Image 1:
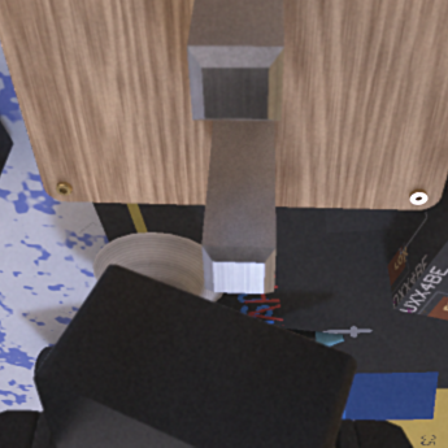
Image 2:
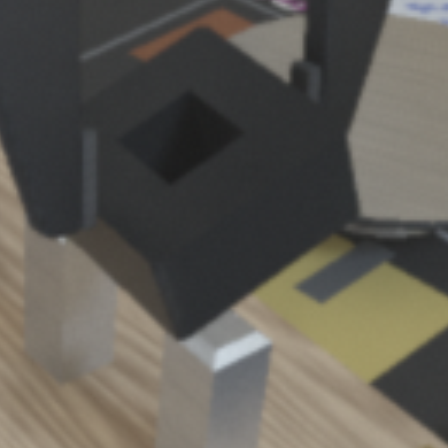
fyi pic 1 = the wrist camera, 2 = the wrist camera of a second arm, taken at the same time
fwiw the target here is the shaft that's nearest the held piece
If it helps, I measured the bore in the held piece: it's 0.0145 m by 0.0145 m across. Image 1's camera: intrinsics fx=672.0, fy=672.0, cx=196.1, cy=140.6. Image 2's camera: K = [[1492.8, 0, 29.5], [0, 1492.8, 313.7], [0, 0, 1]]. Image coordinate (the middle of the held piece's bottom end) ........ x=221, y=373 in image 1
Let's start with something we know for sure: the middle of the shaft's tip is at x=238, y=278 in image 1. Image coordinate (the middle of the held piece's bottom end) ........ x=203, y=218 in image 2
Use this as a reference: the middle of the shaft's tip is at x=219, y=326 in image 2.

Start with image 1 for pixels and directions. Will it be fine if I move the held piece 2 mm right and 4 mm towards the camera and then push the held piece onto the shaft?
No. That move goes the wrong way. Tilt the held piece's rear end 19.6° right, pivoting on its leading end. Turn it 3.7° counterclockwise, as seen from its rear end. Move the held piece 2 mm right and 4 mm away from the camera. Then slide it straight on.
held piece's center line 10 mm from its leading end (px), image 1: x=194, y=432
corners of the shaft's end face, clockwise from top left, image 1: x=212, y=261, x=264, y=263, x=263, y=293, x=214, y=292
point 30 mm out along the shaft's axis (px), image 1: x=232, y=445
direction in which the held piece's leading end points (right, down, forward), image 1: [0.41, -0.62, 0.67]
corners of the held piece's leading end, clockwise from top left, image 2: x=53, y=223, x=224, y=105, x=366, y=212, x=180, y=346
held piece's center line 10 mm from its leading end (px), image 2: x=191, y=176
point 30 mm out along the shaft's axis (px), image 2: x=235, y=181
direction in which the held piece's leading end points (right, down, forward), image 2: [0.28, 0.61, 0.74]
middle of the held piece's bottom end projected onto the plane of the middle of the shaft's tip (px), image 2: x=194, y=317
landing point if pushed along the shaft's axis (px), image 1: x=227, y=262
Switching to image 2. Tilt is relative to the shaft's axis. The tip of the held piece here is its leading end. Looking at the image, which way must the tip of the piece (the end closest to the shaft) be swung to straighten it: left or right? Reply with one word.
left
